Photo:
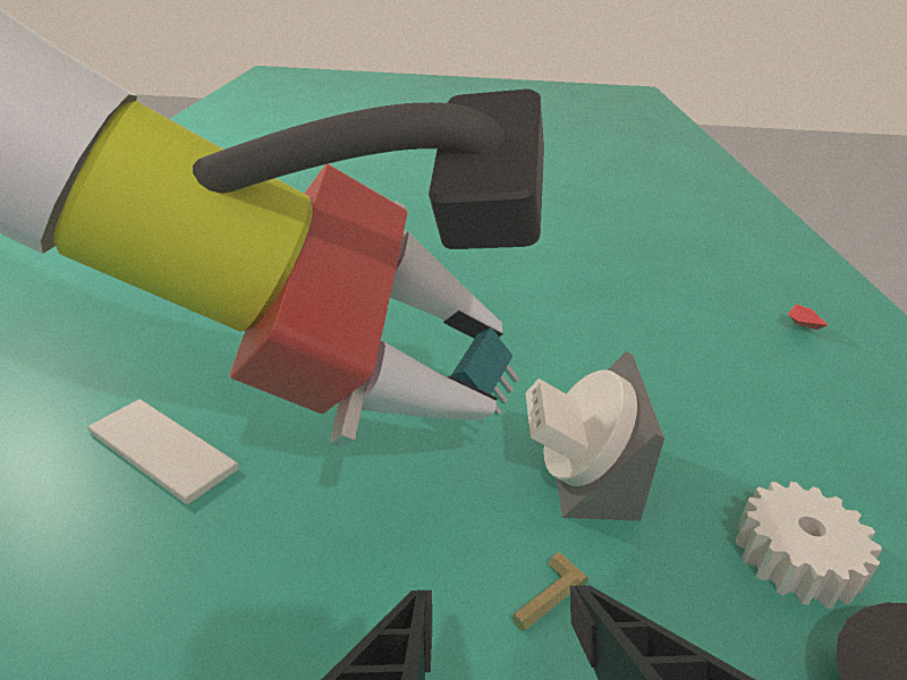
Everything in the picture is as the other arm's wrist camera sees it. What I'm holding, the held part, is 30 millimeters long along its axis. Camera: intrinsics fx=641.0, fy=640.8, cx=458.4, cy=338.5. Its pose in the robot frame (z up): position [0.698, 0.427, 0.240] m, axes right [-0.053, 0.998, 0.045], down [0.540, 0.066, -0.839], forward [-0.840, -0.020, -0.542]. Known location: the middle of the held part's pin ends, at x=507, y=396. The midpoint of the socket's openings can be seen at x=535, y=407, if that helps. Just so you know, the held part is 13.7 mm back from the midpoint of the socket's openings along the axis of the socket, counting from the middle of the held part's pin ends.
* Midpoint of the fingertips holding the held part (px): x=492, y=370
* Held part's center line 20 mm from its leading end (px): x=484, y=366
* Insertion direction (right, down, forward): [0.83, 0.48, 0.29]
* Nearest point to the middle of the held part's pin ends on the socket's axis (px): x=512, y=394
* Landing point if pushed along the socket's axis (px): x=530, y=408
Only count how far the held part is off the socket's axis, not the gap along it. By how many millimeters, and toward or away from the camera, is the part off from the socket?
4 mm away from the camera.
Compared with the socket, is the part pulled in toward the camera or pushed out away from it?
Pushed out
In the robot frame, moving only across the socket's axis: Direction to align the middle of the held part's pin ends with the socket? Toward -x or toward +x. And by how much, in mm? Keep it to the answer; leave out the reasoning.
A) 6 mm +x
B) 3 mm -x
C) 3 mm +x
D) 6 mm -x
C
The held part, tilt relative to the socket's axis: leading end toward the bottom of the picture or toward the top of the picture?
Down
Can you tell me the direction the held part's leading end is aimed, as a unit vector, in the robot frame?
[0.11, 0.63, -0.77]
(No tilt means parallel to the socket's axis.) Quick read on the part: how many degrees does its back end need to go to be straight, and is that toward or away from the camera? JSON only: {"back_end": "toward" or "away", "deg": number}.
{"back_end": "away", "deg": 3}
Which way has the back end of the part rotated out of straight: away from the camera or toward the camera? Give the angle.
Toward the camera, 3°
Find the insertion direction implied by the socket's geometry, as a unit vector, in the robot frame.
[-0.03, 0.85, -0.52]
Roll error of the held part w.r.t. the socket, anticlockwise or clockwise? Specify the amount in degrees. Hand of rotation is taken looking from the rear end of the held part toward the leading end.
22° clockwise
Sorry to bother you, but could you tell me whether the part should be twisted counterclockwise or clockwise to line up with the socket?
Counterclockwise
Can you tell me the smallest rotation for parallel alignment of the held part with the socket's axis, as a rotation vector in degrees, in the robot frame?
[19, 5, 7]
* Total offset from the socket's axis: 5 mm
